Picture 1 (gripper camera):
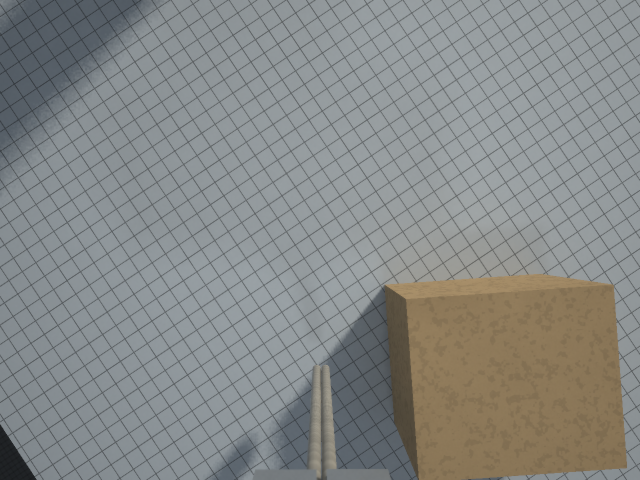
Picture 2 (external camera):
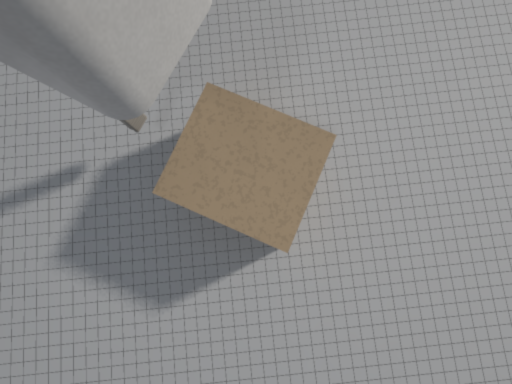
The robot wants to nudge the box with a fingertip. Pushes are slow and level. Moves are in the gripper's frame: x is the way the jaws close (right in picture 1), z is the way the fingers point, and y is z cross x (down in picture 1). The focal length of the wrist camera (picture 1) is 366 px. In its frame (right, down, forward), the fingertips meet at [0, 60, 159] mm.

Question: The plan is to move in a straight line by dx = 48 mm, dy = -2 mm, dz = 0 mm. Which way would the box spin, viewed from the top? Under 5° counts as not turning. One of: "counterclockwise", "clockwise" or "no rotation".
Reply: no rotation
